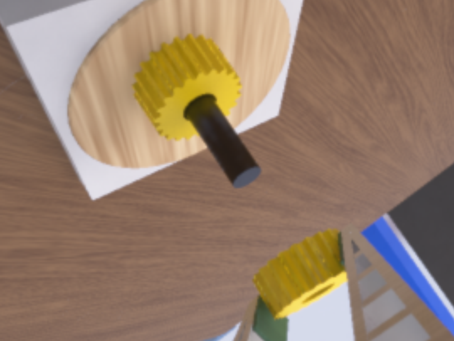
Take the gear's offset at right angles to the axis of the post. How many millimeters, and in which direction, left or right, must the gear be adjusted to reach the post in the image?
1.2 mm, right
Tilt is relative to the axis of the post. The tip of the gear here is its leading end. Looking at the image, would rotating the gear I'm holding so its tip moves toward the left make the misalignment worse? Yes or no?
No
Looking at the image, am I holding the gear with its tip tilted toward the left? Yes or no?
No
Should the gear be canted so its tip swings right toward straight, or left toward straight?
Left
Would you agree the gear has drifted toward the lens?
No
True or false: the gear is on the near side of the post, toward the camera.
False
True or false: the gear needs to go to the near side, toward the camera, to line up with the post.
True
